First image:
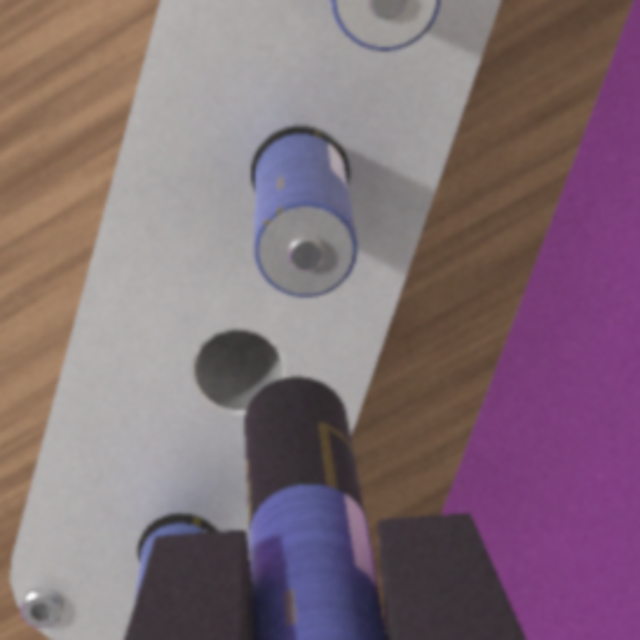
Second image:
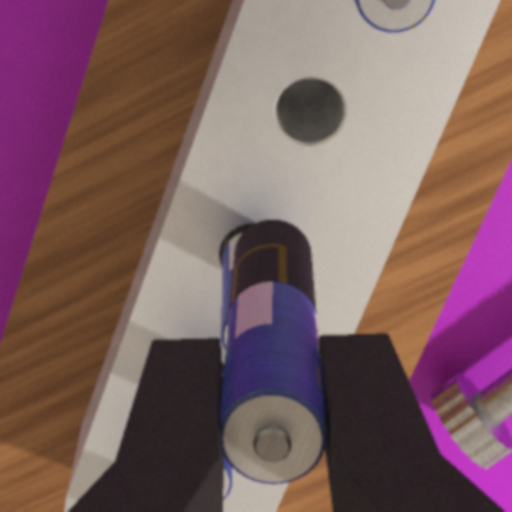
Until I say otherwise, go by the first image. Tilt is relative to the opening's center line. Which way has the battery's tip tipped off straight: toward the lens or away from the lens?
Toward the lens, by 3.2°.
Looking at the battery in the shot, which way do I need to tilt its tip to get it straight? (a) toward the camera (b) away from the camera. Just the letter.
b
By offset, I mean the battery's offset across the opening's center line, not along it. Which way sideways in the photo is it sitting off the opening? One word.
right
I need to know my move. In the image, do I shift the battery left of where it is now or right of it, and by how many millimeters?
Left of it, 6 mm
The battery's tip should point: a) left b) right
b
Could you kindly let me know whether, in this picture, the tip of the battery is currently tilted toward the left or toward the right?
The tip is tilted toward the left.
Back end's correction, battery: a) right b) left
b
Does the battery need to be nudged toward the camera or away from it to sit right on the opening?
Away from it
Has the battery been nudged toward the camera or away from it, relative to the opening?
Toward it
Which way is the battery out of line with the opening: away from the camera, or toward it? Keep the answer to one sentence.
It is out of line toward the camera.
